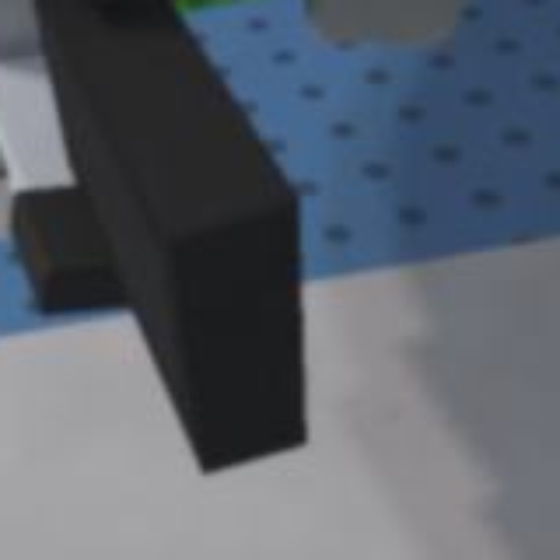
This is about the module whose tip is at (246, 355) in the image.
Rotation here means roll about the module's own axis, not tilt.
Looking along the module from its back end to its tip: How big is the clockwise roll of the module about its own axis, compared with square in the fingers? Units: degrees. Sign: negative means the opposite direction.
17

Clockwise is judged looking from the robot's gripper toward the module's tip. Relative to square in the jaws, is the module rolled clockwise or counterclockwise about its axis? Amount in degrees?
17° clockwise

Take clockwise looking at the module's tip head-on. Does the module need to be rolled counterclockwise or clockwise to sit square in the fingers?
clockwise
